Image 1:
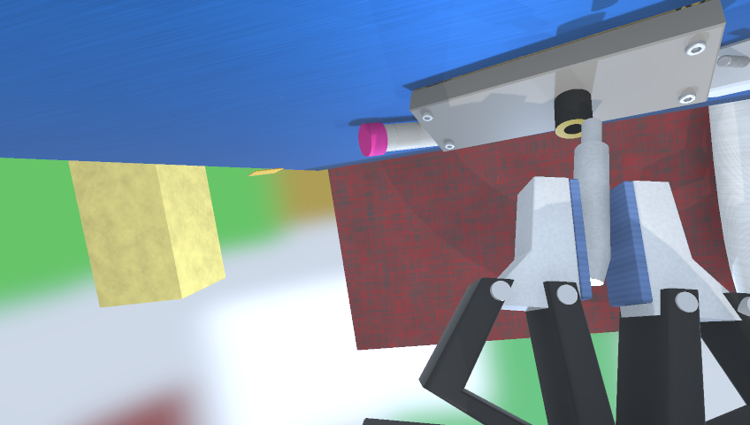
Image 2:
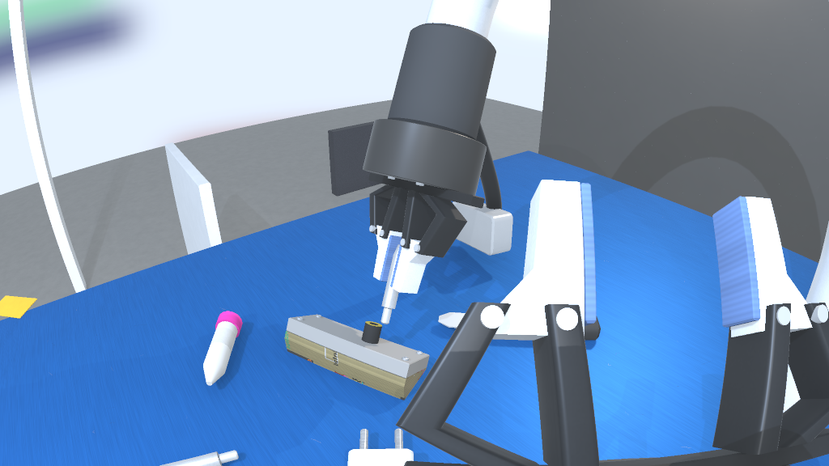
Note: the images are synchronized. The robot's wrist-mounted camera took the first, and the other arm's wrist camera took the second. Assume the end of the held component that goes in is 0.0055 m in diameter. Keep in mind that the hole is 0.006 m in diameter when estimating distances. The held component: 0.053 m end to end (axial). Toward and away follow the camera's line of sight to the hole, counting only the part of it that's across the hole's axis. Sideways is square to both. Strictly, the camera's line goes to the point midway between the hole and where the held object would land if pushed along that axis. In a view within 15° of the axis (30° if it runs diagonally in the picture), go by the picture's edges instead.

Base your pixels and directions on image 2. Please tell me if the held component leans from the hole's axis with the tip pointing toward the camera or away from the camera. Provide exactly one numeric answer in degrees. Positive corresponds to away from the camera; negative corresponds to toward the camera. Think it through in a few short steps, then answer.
If it were straight, the held component would be seen about 77° from end-on
It's seen about 85° from end-on
Its back end leans 85 - 77 = 8° away from the camera, so its tip points toward the camera
Answer: -8

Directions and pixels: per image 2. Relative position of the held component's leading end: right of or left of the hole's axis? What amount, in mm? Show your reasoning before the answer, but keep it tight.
Tip at (384, 323), hole at (373, 323)
Gap along the axis ≈ 1.5 mm
Pushed straight in, it lands at (384, 325)
Its miss has a component of 10.4 px right
Scale that way ≈ 1.53 px/mm
Offset = 10.4 / 1.53 = 6.8 mm
Answer: Right, 6.8 mm

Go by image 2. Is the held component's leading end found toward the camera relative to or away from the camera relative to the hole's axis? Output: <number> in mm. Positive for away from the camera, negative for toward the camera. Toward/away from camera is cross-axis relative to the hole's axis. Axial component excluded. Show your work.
Image 2: tip at (384, 323), hole at (373, 323)
Image 1: tip at (591, 121), hole at (573, 129)
Let g be the gap along the axis, d the offset away from image 2's camera, and s the offset to the right in image 2
s ≈ 6.8 mm
In image 2 it looks 1.8 mm out along the axis: 0.97 g + 0.22 d = 1.8
In image 1 it looks -1.5 mm out along the axis: 0.84 g - 0.47 d - 0.27 s = -1.5
Solving: g = 1.4 mm, d = 1.9 mm
Answer: 1.9

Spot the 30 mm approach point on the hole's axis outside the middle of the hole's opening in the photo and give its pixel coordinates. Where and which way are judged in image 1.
(578, 212)

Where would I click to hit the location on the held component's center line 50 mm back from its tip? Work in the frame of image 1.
(590, 271)

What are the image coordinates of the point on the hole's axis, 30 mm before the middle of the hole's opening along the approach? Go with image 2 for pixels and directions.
(384, 279)

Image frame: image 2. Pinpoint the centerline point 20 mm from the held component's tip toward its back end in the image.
(391, 294)

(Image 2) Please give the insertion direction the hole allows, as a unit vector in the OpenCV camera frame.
[-0.23, 0.97, -0.01]

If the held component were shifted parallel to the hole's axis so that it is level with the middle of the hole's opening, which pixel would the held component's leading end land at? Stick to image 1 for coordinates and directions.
(591, 117)

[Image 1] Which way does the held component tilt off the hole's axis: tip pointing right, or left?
Right

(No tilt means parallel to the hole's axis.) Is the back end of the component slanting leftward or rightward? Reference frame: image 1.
It slants leftward.
